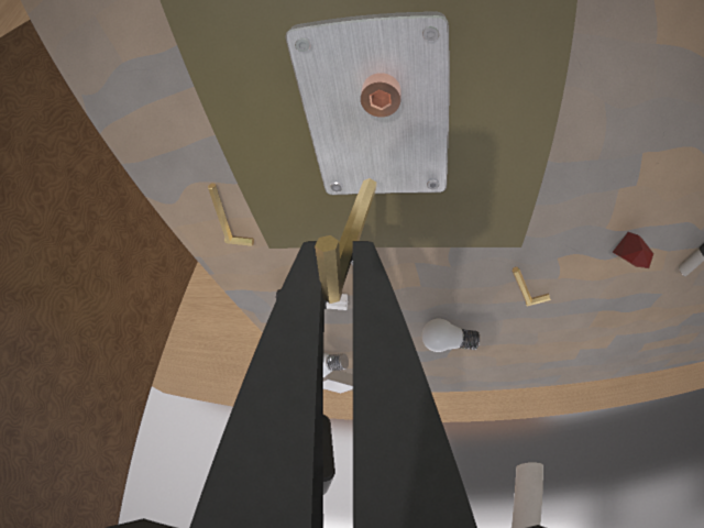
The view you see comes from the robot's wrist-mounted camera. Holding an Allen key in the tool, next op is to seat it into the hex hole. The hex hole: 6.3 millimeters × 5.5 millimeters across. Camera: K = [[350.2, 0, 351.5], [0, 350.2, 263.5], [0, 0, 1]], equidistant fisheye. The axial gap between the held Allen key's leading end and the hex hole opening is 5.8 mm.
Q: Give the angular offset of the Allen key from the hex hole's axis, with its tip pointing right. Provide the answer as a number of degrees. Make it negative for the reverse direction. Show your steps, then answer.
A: Tip at (370, 183)
50 mm back along its center line: (329, 297)
If it were straight, that would be at (355, 310)
The difference has a component of 26.9 px left
At about 3.9 px/mm, that's 26.9 / 3.9 = 6.9 mm
Its back end leans asin(6.9 / 50) = 8° that way, so its tip points right
=> 8

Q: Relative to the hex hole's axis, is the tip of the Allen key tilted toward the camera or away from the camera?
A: away

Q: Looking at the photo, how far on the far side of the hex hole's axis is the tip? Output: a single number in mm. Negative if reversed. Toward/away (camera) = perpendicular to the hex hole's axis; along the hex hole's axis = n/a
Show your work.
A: Tip at (370, 183), hex hole at (380, 100)
Gap along the axis ≈ 5.8 mm
Pushed straight in, it lands at (371, 173)
Its miss has a component of 74.1 px away from the camera
Scale that way ≈ 2.46 px/mm
Offset = 74.1 / 2.46 = 30.1 mm
=> 30.1

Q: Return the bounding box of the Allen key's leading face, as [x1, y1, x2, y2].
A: [363, 177, 376, 189]

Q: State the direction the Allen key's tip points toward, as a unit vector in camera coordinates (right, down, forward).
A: [0.24, -0.73, 0.64]
